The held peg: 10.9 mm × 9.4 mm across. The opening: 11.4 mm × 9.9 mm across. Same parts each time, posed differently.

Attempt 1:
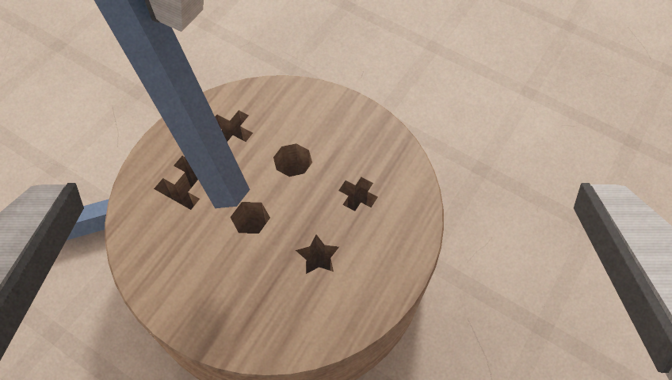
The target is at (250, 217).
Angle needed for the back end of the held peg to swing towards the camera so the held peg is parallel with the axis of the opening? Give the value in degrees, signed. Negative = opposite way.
12
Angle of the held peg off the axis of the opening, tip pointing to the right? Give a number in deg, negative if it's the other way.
8
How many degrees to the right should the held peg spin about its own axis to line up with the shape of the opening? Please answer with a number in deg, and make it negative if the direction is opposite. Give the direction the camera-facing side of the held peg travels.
0
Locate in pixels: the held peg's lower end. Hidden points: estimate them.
(229, 193)
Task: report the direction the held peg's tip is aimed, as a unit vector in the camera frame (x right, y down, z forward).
[0.18, 0.61, 0.77]

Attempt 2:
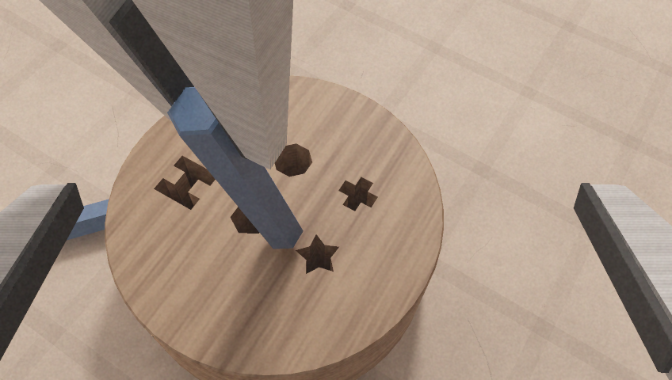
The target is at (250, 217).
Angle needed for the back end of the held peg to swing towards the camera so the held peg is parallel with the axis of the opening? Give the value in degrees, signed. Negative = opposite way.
-4
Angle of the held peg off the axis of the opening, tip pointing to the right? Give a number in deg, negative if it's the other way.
10
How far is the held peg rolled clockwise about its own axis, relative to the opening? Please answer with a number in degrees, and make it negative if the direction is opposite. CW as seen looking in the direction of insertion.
0
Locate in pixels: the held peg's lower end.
(284, 232)
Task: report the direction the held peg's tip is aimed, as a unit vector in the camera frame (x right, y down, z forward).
[0.14, 0.38, 0.91]

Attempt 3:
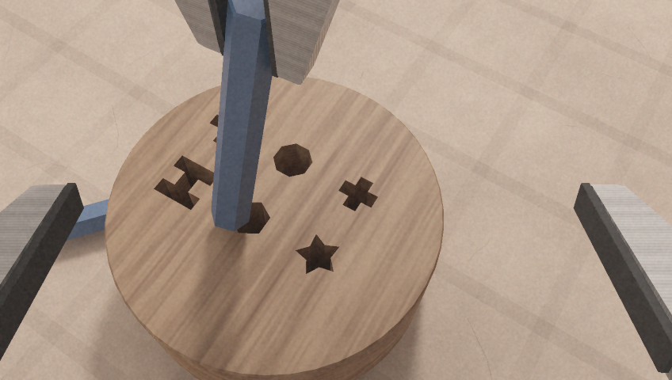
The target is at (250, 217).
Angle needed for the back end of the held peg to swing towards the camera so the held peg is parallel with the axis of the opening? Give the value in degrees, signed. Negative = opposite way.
8
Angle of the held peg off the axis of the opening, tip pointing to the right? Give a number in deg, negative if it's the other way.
-14
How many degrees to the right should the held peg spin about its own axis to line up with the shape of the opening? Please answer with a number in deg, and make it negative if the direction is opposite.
13
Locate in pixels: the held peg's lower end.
(229, 217)
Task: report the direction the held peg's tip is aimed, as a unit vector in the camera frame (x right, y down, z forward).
[-0.21, 0.64, 0.74]

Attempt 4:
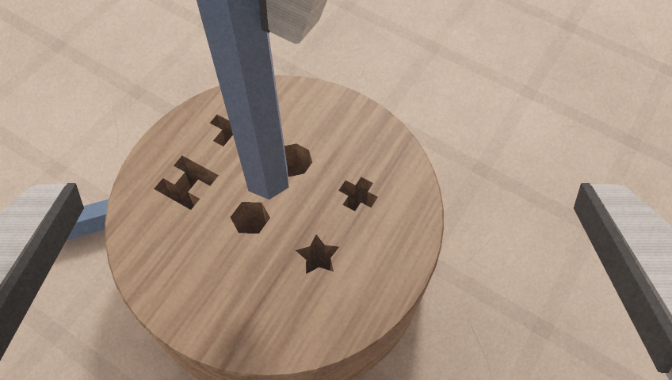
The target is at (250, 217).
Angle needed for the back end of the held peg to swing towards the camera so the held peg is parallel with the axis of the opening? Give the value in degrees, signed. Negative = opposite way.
-1
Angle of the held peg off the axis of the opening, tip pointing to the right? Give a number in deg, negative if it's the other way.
1
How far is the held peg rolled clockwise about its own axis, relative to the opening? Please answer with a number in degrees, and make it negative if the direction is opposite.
24
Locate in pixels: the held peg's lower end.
(268, 180)
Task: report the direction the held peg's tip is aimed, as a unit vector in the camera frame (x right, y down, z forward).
[0.00, 0.47, 0.88]

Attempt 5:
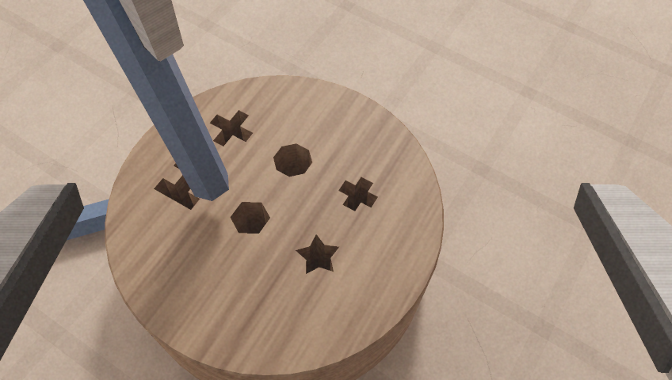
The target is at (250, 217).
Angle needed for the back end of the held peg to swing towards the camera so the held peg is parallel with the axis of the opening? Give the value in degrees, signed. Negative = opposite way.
8
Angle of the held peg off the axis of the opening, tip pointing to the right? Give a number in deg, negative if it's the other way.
6
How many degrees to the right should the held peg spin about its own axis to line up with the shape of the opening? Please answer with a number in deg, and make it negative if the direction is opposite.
20
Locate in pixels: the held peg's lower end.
(212, 186)
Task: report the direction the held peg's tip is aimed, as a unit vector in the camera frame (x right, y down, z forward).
[0.12, 0.56, 0.82]

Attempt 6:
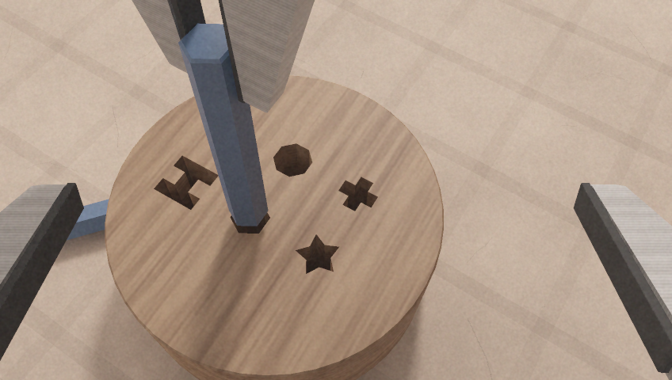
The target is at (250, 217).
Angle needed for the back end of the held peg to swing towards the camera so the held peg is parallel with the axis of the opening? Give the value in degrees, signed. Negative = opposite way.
0
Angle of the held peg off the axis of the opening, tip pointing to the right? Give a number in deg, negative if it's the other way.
0
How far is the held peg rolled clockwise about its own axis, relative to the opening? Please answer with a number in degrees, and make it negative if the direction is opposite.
0
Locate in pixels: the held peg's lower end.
(248, 211)
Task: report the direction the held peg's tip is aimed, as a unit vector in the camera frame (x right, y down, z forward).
[-0.02, 0.49, 0.87]

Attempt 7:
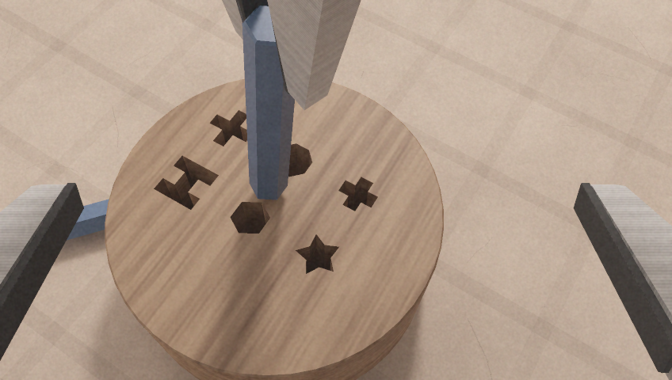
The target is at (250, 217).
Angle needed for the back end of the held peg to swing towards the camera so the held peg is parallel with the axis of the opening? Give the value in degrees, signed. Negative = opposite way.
-4
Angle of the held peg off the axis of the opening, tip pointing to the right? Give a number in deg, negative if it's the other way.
-4
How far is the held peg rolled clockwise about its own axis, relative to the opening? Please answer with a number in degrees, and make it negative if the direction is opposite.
0
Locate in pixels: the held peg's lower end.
(268, 185)
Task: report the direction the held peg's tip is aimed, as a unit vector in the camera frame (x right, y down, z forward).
[-0.11, 0.44, 0.89]

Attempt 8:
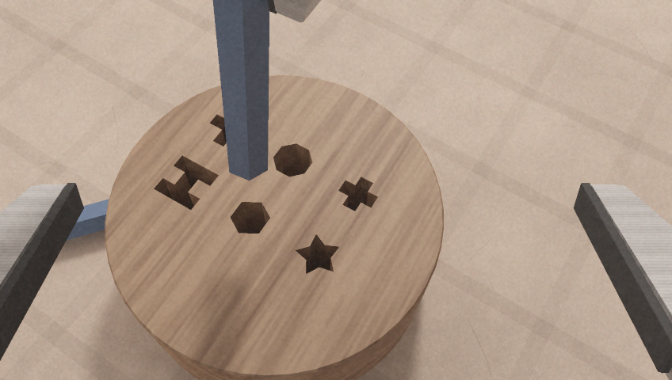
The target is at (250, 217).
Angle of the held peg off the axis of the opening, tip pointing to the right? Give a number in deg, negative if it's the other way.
-5
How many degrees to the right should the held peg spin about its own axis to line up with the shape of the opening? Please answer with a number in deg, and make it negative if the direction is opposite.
22
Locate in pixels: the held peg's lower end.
(248, 163)
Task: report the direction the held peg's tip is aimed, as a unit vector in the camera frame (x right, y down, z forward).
[-0.10, 0.50, 0.86]
